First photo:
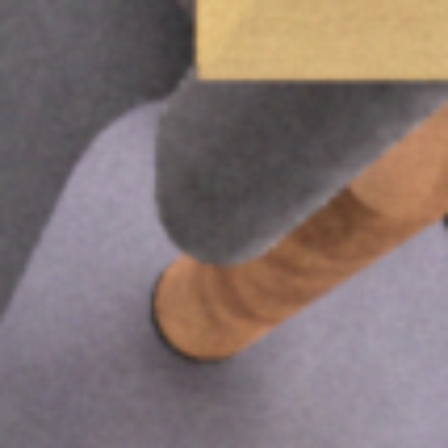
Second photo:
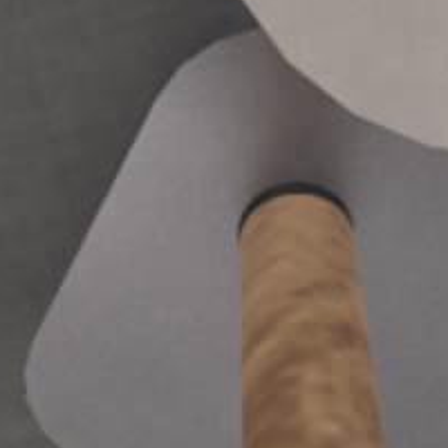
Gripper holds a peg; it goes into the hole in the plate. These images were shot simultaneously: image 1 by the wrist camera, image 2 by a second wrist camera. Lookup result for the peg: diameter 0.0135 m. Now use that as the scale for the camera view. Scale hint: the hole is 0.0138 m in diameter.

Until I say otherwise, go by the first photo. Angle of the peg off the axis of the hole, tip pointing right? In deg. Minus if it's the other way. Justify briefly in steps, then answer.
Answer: Tip at (210, 303)
50 mm back along its center line: (336, 202)
If it were straight, that would be at (336, 202)
The difference has a component of 0.5 px left
At about 10.44 px/mm, that's 0.5 / 10.44 = 0.0 mm
Its rear end leans asin(0.0 / 50) = 0° that way
So: 0

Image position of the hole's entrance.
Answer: (205, 307)

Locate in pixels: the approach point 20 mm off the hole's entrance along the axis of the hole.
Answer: (247, 273)

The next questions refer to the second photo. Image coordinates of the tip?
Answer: (296, 244)

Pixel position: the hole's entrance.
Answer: (295, 232)

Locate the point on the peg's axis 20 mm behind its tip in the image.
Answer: (304, 344)

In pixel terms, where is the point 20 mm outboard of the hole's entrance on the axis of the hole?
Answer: (303, 329)

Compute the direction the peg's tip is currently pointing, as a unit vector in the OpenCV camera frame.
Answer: [0.00, -0.56, 0.83]

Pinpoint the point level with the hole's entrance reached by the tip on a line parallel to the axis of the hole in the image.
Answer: (295, 232)

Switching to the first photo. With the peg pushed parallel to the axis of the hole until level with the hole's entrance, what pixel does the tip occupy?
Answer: (205, 307)
